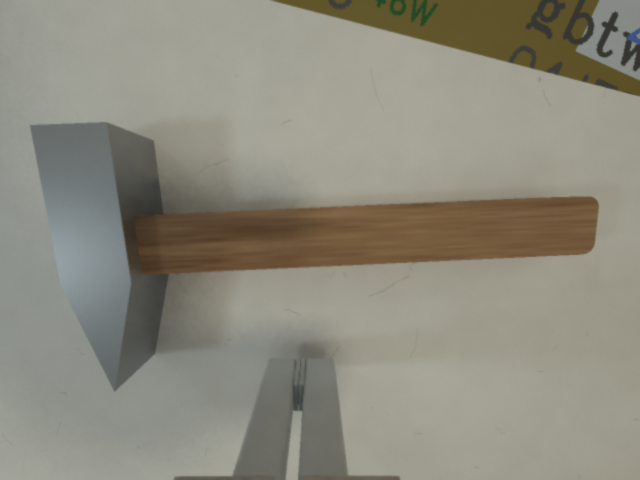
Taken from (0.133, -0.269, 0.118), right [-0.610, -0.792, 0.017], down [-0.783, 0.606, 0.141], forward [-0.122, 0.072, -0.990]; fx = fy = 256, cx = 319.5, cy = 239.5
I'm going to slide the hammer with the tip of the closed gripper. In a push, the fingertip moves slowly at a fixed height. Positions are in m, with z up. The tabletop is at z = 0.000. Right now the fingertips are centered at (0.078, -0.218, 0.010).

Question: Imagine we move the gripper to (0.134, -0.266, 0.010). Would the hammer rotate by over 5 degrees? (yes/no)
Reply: yes

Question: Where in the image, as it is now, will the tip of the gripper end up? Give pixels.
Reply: (308, 208)

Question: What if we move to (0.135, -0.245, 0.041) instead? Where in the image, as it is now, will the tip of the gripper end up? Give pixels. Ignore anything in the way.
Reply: (250, 247)

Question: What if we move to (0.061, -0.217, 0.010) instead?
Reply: (321, 397)

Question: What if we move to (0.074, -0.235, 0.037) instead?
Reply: (341, 400)

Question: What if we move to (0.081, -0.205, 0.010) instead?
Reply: (275, 380)

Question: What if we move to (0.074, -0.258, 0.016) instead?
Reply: (379, 331)
